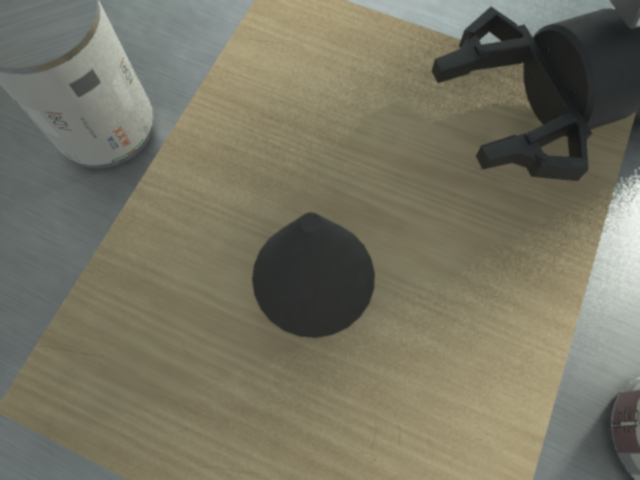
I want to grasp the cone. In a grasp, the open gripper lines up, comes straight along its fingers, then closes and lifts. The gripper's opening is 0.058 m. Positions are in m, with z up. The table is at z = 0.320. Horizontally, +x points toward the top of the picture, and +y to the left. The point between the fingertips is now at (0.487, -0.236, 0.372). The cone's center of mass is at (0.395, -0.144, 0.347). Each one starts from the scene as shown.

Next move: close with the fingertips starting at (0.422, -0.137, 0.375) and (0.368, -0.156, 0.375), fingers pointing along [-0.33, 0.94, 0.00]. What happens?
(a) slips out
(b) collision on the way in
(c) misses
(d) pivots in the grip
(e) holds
e

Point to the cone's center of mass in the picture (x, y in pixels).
(312, 263)

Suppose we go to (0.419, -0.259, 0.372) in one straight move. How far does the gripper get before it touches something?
All the way

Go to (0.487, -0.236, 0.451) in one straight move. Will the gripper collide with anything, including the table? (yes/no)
no
